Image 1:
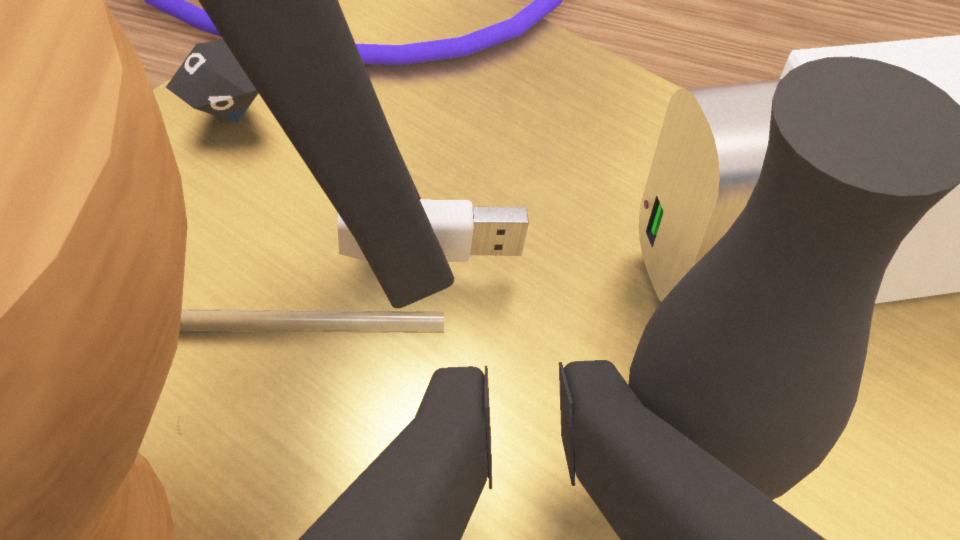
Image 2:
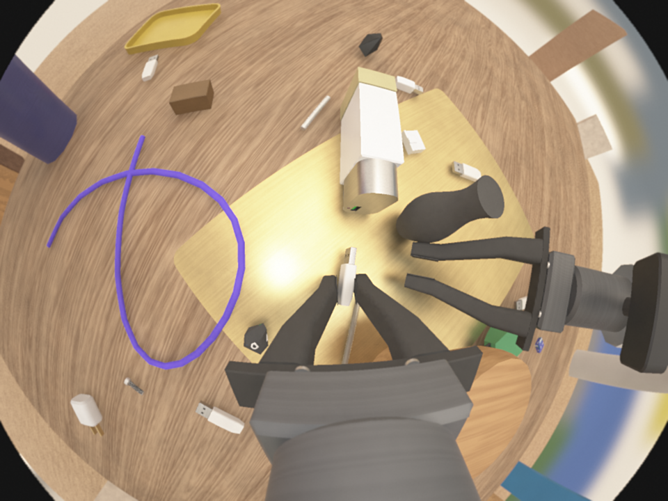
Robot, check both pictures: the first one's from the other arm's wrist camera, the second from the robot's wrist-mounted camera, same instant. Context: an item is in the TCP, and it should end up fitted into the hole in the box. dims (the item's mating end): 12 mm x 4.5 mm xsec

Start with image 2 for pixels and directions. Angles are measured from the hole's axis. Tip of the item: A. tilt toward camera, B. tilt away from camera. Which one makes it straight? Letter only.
A
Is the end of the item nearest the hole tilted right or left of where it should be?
right
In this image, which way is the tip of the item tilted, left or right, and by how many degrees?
Right, 6 degrees
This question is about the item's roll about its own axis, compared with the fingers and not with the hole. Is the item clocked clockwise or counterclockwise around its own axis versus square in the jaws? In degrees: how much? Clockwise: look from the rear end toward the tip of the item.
Clockwise, 17°
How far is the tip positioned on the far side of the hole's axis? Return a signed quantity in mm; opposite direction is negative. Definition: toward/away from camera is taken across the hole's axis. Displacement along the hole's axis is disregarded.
0.3
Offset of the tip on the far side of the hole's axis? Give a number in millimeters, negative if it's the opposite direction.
0.3
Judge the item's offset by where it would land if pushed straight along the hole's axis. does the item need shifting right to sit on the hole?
yes
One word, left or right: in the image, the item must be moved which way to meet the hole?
right
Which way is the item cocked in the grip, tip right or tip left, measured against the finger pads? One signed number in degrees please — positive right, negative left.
11
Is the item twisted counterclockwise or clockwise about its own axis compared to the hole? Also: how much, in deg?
Clockwise, 2°
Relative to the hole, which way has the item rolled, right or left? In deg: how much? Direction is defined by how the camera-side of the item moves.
Right, 2°
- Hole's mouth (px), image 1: [654, 222]
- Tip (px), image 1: [524, 231]
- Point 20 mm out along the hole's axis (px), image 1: [567, 232]
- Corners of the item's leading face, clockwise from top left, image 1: [527, 206], [529, 222], [522, 256], [520, 240]
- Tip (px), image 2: [351, 248]
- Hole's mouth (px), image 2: [355, 208]
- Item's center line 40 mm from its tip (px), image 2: [343, 304]
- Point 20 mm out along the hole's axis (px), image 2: [355, 235]
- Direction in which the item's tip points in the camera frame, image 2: [0.15, -0.98, 0.16]
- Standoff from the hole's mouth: 29.0 mm
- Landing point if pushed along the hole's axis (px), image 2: [351, 208]
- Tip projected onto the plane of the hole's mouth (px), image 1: [649, 217]
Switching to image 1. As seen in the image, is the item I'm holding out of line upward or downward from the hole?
upward
